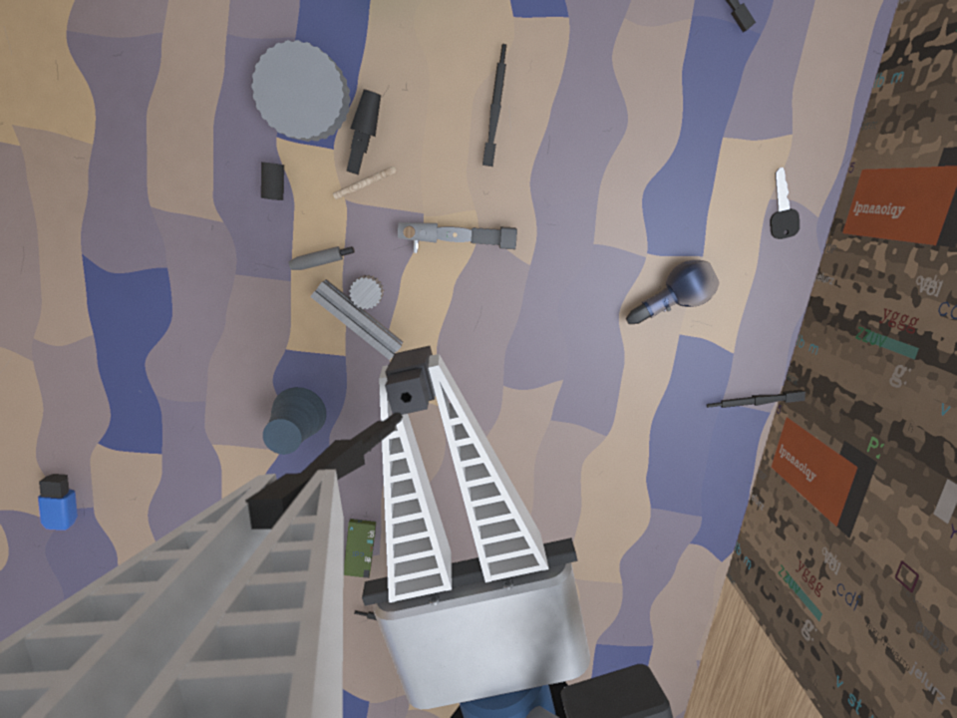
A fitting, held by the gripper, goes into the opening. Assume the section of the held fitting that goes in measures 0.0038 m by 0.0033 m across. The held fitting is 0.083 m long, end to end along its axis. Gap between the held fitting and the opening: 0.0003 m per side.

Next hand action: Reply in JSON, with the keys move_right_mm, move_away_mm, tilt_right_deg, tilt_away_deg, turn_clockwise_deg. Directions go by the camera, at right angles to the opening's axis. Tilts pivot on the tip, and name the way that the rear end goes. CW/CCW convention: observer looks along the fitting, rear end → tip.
{"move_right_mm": 0.5, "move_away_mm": -3.5, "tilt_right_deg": 13, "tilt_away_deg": 1, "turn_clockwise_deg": -7}

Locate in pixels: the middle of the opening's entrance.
[406, 397]

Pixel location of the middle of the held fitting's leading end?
[398, 416]

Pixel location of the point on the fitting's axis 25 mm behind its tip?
[370, 436]

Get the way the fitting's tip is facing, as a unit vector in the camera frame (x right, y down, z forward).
[0.18, -0.14, 0.97]

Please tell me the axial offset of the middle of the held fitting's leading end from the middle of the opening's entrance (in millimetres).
12

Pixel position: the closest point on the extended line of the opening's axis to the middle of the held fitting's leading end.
[402, 408]

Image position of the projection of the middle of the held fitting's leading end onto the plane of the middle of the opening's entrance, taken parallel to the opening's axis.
[401, 405]

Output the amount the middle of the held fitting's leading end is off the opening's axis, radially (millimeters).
3
